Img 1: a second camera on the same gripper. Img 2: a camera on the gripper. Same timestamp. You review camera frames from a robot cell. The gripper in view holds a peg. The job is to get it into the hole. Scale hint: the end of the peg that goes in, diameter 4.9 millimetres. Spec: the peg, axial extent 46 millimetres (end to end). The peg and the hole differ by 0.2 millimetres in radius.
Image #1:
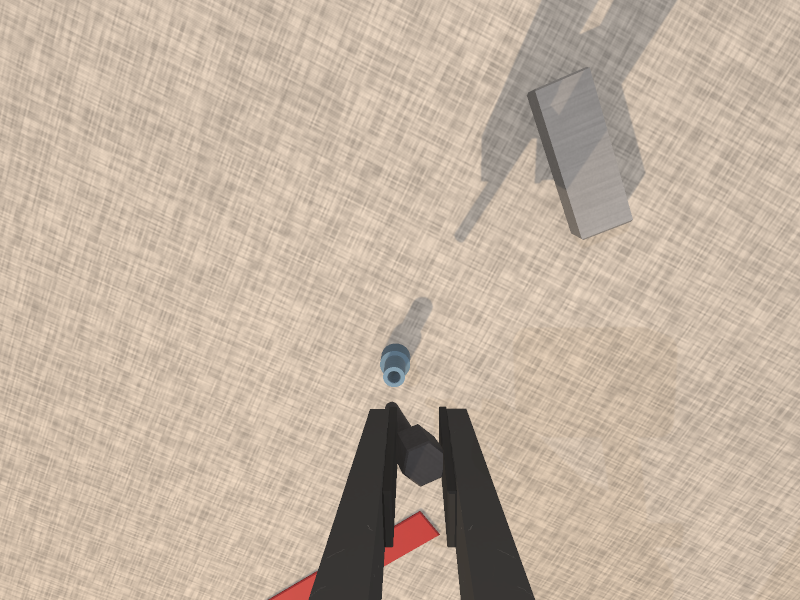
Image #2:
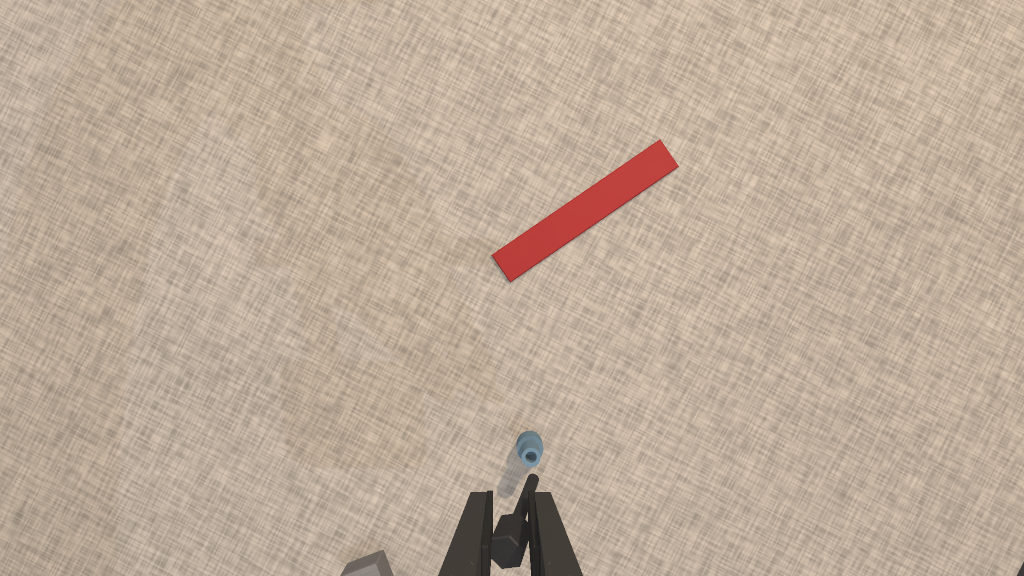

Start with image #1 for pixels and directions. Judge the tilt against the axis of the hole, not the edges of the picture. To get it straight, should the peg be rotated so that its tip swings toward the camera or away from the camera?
Toward the camera
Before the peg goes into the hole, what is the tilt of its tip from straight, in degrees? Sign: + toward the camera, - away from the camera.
-11°
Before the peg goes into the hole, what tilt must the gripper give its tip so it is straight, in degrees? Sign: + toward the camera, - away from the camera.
+11°
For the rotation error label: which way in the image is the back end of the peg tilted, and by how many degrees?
Right, 13°
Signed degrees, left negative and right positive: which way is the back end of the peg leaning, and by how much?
+13°
